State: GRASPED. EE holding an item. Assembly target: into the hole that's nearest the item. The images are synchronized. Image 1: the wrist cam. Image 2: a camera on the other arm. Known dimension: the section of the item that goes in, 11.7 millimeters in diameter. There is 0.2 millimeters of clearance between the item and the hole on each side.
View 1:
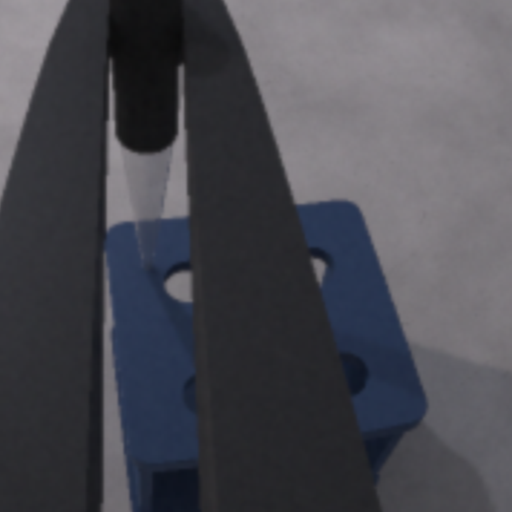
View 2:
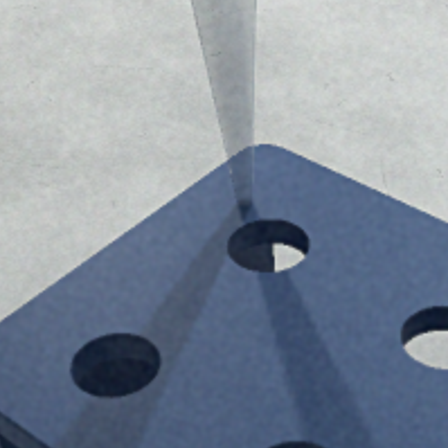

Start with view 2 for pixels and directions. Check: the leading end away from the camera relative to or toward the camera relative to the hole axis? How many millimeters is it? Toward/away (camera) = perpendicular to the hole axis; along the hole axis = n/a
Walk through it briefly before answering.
View 2: leading end at (244, 201), hole at (268, 244)
View 1: leading end at (147, 266), hole at (188, 281)
Let g be the gap along the axis, d the offset away from view 2's camera, and s the offset to the right in view 2
s ≈ -3.1 mm
In view 2 it looks 6.7 mm out along the axis: 0.77 g + 0.64 d + 0.01 s = 6.7
In view 1 it looks -10.3 mm across the axis (right is positive): -0.82 d + 0.57 s = -10.3
Solving: g = 0.1 mm, d = 10.4 mm
Answer: away, 10.4 mm
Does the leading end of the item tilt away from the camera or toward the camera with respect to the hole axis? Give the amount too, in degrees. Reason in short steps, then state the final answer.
If it were straight, the item would be seen about 53° from end-on
It's seen about 52° from end-on
Its top leans 53 - 52 = 1° toward the camera, so its leading end points away from the camera
Answer: away, 1°
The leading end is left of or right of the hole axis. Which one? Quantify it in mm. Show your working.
Leading end at (244, 201), hole at (268, 244)
Gap along the axis ≈ 0.2 mm
Pushed straight in, it lands at (244, 202)
Its miss has a component of 20.7 px left
Scale that way ≈ 6.74 px/mm
Offset = 20.7 / 6.74 = 3.1 mm
Answer: left, 3.1 mm
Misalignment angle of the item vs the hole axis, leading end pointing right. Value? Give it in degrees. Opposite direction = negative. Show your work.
Leading end at (244, 201)
30 mm back along its center line: (226, 24)
If it were straight, that would be at (231, 22)
The difference has a component of 5.5 px left
At about 7.48 px/mm, that's 5.5 / 7.48 = 0.7 mm
Its top leans asin(0.7 / 30) = 1° that way, so its leading end points right
Answer: 1
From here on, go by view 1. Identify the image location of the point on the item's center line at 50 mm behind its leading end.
(146, 133)
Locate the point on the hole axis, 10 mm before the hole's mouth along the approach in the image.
(190, 258)
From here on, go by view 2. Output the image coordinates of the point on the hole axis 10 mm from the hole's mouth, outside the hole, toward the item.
(265, 189)
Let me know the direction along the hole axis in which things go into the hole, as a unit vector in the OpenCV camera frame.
[0.07, 0.71, 0.70]
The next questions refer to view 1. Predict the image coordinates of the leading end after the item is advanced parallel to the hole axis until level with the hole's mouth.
(147, 266)
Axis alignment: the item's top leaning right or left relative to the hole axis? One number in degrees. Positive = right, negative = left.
0
